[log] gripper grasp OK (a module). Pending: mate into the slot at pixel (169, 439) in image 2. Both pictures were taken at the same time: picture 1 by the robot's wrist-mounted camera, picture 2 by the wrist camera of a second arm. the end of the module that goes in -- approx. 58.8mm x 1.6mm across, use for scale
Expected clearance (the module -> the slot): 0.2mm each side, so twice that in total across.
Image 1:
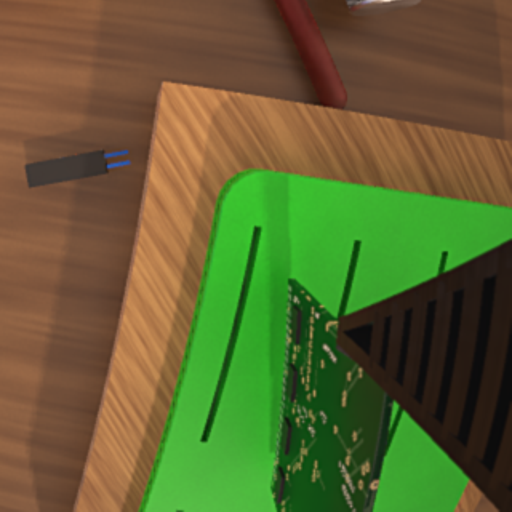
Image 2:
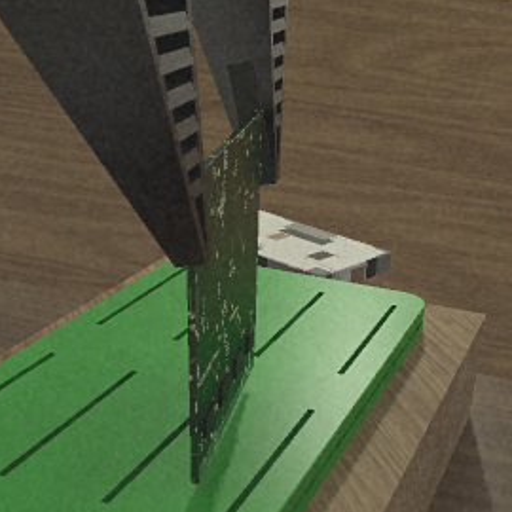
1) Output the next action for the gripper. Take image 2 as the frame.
Swing the module's back end 2.6° to the far side, pivoting on its leading end. Turn it 11.5° clockwise, as seen from its back end. Move the module 14.5 mm left and 3.7 mm to the near side. Then guide it straight in.
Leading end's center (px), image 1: [284, 390]
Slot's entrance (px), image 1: [330, 352]
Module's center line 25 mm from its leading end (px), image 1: [305, 434]
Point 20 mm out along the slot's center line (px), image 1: [355, 383]
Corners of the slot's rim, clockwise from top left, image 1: [354, 241], [361, 242], [302, 450], [295, 449]
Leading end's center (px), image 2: [226, 418]
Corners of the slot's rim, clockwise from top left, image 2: [101, 500], [216, 389], [223, 391], [109, 502]
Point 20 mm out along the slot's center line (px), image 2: [164, 367]
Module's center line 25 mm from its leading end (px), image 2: [227, 328]
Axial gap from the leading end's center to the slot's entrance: 3.6 mm
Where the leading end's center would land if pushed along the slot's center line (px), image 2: [226, 430]
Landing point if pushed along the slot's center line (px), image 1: [281, 384]
